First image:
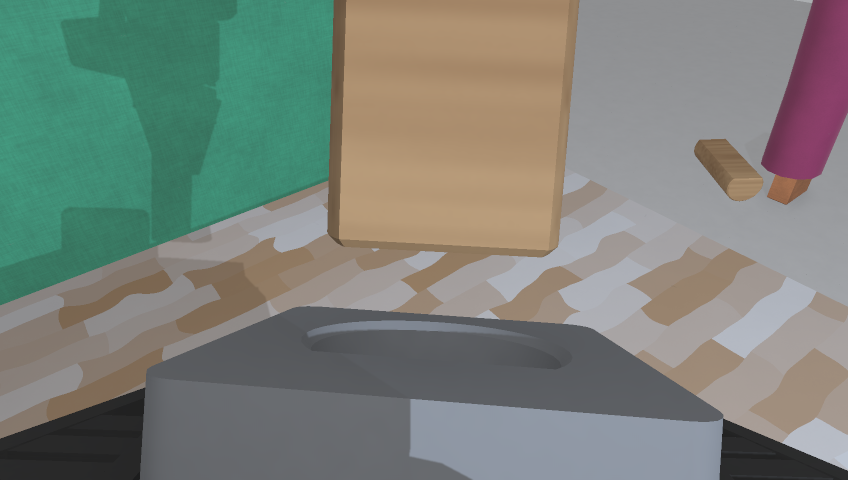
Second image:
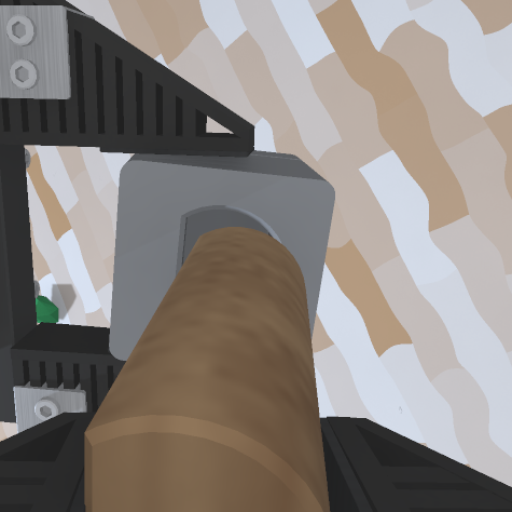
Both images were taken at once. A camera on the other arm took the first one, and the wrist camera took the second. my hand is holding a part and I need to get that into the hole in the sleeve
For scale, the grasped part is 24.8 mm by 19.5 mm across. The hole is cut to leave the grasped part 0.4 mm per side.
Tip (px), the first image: [441, 243]
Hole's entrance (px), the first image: [436, 342]
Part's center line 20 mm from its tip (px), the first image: [452, 54]
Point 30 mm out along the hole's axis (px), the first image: [454, 54]
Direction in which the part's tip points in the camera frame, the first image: [-0.05, 0.99, 0.13]
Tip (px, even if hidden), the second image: [236, 292]
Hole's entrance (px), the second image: [218, 273]
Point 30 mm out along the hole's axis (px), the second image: [223, 338]
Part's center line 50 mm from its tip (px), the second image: [196, 461]
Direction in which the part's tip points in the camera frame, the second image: [0.09, -0.26, 0.96]
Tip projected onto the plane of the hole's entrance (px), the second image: [233, 274]
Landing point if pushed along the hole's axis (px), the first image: [435, 337]
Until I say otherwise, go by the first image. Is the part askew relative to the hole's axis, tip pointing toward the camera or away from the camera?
Away
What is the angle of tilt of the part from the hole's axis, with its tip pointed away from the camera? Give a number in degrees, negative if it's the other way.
7
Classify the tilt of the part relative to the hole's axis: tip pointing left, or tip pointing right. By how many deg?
0 degrees
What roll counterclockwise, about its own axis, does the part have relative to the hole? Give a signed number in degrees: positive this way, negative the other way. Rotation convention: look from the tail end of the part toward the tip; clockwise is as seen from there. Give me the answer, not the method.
3
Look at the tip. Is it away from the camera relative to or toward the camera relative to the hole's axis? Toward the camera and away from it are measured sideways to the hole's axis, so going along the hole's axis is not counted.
Away
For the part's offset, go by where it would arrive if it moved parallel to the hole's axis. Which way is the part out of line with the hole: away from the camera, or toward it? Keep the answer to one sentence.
It is out of line away from the camera.
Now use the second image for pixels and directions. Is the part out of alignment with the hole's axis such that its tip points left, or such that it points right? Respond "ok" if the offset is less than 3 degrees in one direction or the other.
Right
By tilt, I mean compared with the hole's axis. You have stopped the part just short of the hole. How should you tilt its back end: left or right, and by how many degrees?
Right, 7°
